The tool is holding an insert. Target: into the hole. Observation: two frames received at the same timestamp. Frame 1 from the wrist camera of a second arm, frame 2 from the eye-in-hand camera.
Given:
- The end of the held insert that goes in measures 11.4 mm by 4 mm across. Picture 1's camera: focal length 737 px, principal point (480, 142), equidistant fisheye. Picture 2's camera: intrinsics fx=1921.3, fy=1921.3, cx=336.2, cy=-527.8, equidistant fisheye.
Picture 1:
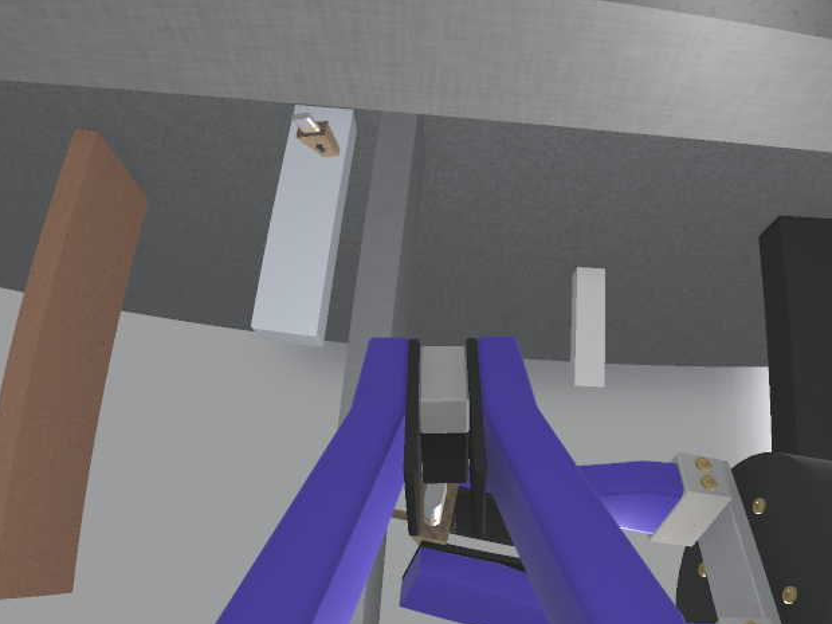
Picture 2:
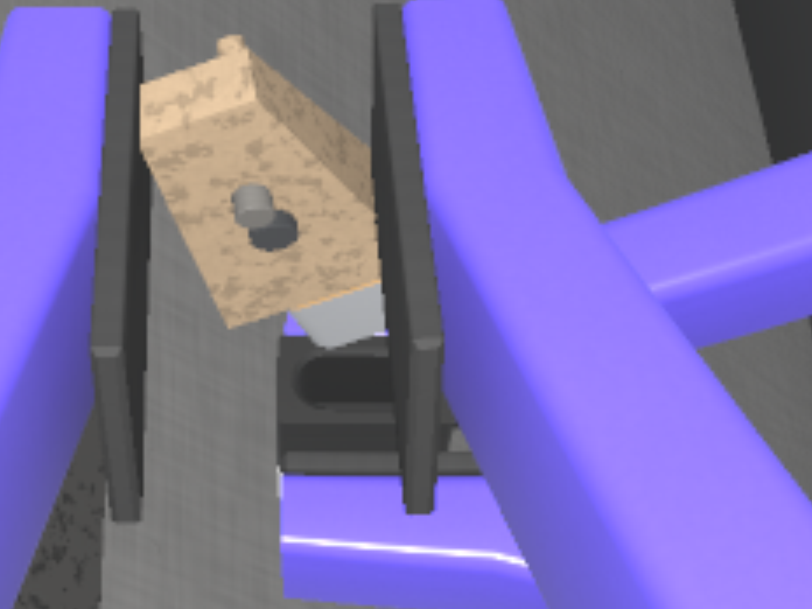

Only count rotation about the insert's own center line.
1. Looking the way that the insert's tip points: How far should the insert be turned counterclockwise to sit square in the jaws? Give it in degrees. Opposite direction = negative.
-7.5

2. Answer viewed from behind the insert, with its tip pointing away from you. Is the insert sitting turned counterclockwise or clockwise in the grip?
Counterclockwise

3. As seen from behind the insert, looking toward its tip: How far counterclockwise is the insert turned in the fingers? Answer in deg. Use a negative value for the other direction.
7.5

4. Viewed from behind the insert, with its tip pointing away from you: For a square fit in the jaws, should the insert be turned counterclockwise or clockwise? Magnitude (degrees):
Clockwise, 7.5 degrees
